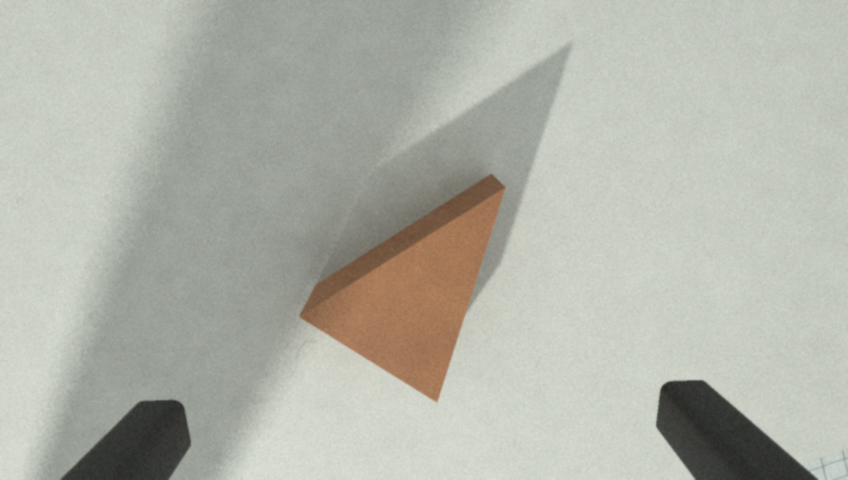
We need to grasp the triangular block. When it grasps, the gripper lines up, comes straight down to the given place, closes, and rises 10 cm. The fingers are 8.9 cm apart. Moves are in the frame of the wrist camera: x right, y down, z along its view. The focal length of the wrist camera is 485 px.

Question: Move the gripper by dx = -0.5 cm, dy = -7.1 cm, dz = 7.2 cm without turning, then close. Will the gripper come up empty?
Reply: Yes.
